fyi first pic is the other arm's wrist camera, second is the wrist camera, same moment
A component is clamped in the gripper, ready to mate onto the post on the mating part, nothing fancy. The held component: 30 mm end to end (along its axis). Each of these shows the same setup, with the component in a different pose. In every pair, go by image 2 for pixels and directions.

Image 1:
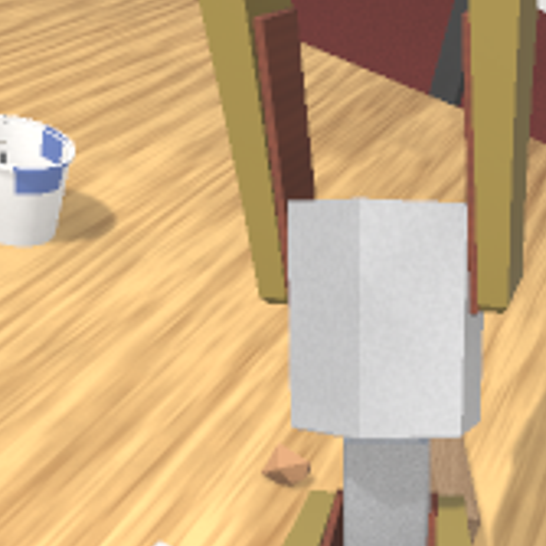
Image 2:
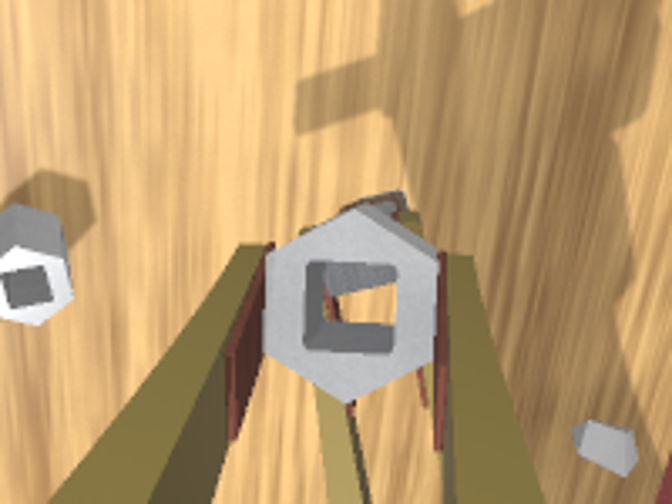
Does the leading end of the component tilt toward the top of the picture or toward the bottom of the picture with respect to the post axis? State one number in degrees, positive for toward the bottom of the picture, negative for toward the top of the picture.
0

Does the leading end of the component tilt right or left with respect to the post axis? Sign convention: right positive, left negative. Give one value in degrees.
0

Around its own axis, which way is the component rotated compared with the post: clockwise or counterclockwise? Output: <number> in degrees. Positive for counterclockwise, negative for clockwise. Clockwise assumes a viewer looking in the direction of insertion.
-16
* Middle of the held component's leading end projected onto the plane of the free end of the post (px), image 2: (363, 283)

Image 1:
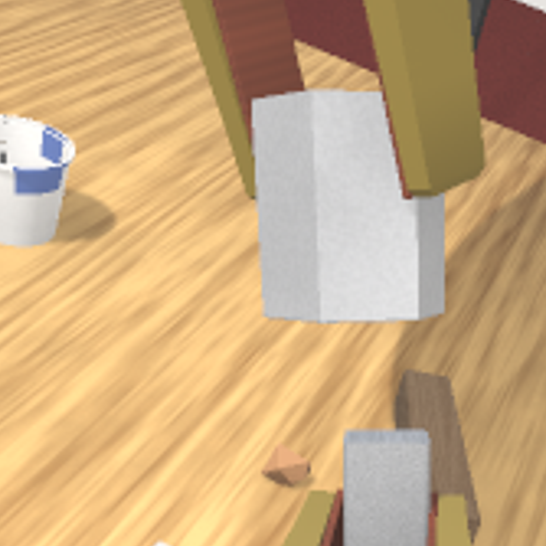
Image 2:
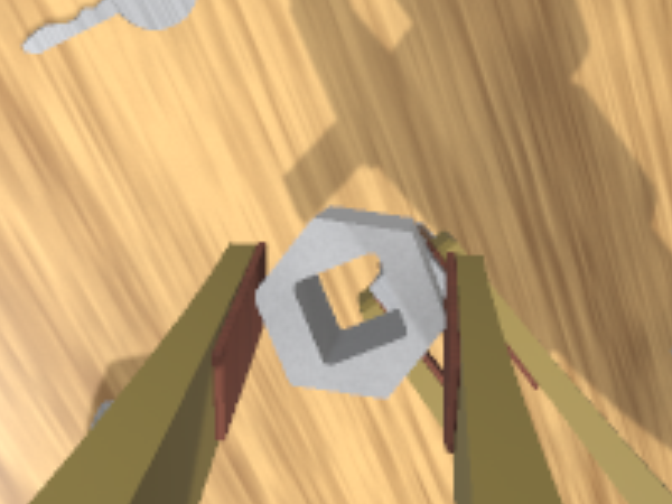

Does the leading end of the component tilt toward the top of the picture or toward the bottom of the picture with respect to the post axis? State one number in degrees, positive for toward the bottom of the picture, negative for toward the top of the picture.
-3

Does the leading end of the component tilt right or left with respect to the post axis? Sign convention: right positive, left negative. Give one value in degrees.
0

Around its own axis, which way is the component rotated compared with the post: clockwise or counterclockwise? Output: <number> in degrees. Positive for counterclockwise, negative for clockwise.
-19
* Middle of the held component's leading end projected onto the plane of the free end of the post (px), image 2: (366, 274)

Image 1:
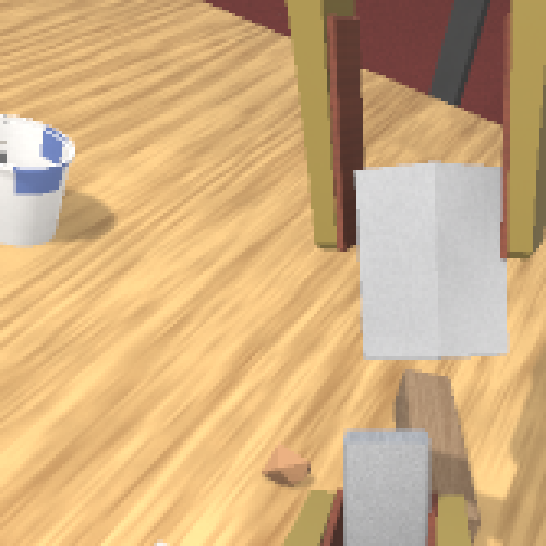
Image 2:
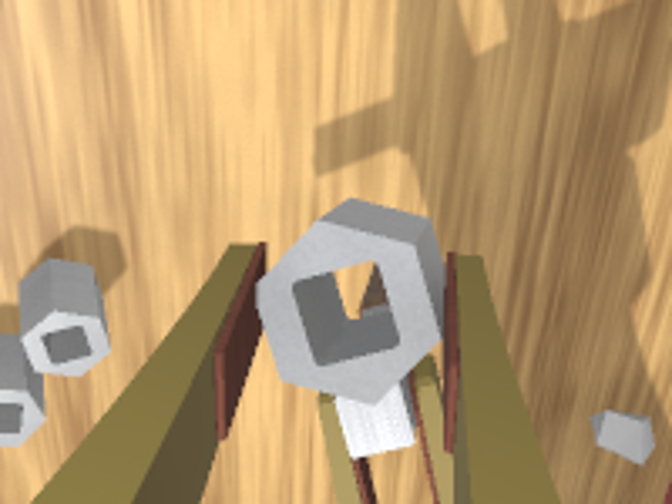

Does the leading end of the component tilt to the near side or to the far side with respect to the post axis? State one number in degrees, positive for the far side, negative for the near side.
1

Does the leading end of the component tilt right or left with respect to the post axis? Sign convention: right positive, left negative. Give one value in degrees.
4

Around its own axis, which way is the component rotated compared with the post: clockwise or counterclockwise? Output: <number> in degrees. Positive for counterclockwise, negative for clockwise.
2
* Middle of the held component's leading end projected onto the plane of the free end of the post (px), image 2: (377, 264)

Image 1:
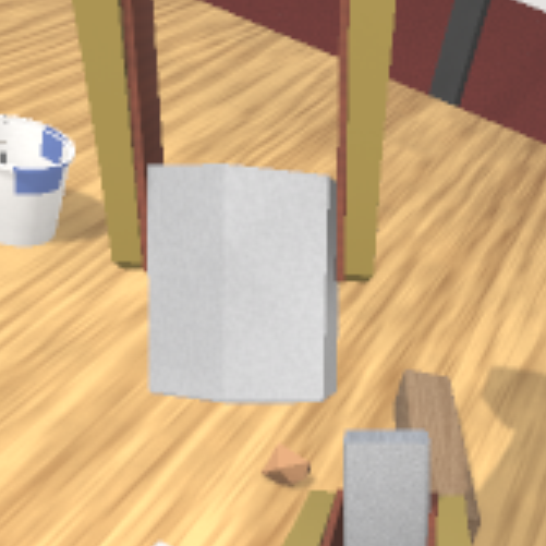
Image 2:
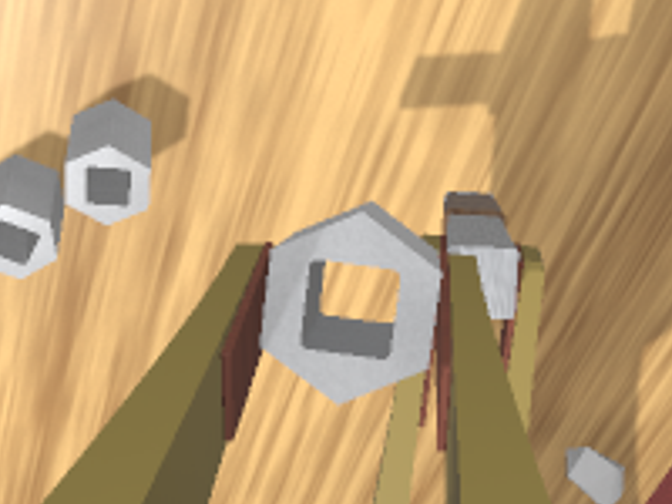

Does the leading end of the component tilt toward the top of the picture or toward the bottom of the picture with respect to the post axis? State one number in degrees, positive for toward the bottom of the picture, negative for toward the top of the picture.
1

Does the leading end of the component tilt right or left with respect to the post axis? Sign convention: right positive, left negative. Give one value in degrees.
-2

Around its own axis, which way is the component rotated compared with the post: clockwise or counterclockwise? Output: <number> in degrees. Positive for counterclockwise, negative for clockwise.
-5
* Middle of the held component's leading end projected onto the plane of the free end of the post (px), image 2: (364, 276)
